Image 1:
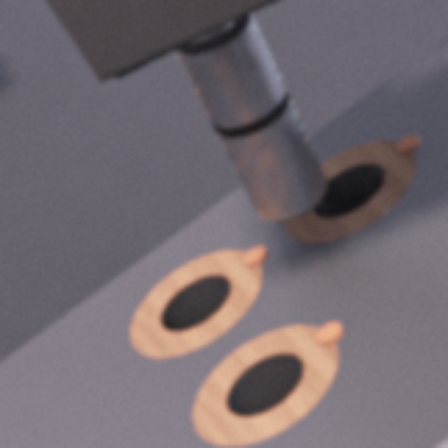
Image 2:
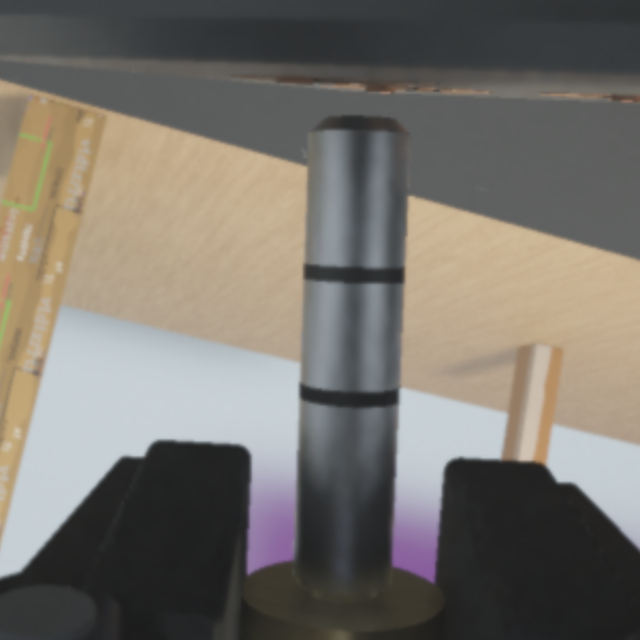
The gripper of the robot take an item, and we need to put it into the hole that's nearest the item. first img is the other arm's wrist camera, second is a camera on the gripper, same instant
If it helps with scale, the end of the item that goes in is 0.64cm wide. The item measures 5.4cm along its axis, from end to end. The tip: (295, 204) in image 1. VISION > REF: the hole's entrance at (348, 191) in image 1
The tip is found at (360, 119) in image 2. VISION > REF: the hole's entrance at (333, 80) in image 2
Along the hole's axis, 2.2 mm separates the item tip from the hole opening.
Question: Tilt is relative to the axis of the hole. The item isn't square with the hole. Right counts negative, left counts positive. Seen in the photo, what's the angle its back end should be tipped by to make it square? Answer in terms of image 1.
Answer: 6°

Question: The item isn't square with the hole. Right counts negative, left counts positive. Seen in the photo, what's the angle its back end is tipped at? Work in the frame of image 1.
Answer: -6°

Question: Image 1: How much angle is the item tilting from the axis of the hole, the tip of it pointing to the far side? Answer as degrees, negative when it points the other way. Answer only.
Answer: +2

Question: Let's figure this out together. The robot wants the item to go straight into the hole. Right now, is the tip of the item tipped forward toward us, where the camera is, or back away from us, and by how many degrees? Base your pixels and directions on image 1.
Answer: Back away from us, 2 degrees.

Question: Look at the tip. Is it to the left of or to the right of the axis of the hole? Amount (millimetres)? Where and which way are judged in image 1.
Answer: Left, 4.3 mm

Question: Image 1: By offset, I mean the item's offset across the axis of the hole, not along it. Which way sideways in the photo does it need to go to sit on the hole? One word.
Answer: right

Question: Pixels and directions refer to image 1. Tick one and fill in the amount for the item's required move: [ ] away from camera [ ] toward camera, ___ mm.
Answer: Away from camera, 1.0 mm

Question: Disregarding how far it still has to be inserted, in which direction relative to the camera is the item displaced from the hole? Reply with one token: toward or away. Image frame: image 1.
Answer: toward
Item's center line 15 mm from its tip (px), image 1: (220, 46)
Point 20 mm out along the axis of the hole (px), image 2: (314, 413)
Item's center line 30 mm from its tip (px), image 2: (341, 591)
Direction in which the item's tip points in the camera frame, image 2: [0.03, -1.00, -0.09]
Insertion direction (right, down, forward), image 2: [0.05, -0.98, -0.19]
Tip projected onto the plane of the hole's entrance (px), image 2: (362, 83)
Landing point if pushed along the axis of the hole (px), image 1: (307, 224)

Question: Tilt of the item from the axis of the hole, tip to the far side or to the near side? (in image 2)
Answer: Far side

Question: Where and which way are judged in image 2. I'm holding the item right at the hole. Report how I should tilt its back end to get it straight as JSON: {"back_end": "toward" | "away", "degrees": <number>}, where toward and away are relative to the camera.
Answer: {"back_end": "away", "degrees": 6}

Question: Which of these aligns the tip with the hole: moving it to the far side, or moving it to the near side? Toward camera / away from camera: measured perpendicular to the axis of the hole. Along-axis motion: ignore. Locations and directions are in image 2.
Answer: Near side
